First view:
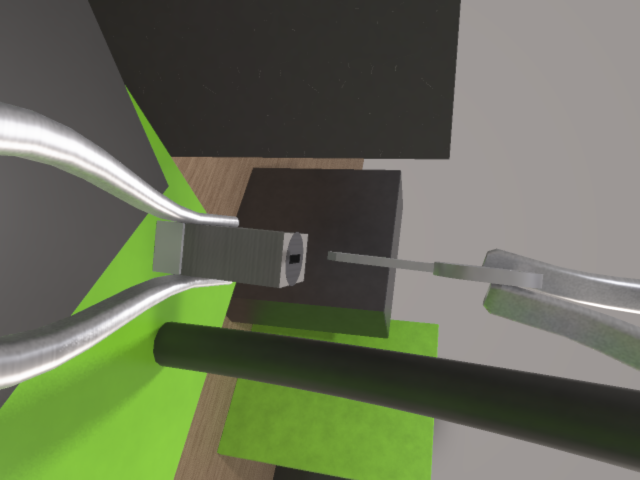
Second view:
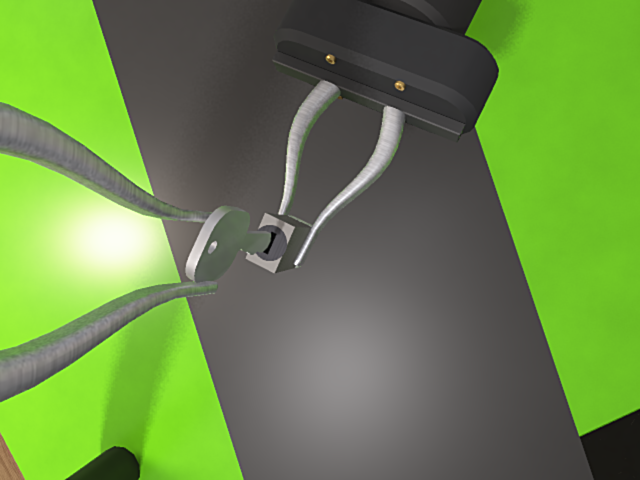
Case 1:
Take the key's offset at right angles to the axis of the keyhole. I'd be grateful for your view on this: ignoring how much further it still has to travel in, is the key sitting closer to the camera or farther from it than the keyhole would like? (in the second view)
closer
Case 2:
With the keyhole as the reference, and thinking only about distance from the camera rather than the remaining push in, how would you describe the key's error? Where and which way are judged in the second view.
Closer to the camera than the target
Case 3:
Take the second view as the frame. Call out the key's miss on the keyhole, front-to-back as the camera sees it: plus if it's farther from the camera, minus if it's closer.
-2.4 mm
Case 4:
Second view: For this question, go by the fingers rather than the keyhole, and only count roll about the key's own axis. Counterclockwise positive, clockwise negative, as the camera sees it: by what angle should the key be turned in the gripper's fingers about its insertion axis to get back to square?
22°
